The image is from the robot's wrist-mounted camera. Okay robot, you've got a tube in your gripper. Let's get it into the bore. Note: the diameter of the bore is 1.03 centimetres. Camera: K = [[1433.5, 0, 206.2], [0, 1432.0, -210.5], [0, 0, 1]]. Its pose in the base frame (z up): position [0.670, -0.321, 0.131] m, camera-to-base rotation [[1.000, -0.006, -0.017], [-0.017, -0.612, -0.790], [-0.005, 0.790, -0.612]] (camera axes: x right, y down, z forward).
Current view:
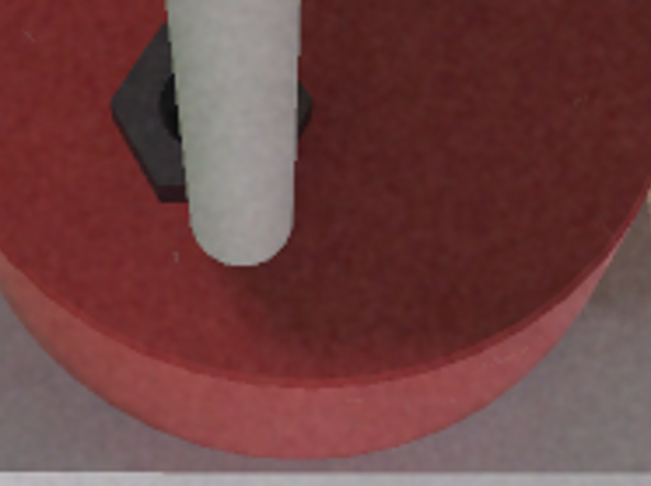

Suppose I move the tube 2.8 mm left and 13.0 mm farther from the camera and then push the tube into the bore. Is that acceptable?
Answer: Yes. It's already straight, so go ahead.
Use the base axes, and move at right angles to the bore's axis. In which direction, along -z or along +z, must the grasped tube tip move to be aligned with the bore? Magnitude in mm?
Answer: -z, 13.0 mm
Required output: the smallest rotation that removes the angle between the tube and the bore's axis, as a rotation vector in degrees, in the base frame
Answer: [1, 0, -1]
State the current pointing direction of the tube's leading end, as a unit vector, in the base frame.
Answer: [0.02, -1.00, 0.01]
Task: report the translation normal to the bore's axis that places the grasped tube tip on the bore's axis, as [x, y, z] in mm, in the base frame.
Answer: [-2.9, 0.0, -13.0]
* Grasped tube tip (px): [241, 215]
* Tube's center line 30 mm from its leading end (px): [235, 64]
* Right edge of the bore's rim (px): [262, 100]
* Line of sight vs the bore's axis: 26°
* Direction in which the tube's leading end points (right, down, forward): [0.03, 0.62, 0.78]
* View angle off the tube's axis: 22°
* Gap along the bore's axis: 2.9 mm
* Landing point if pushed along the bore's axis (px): [241, 227]
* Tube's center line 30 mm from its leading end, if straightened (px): [242, 67]
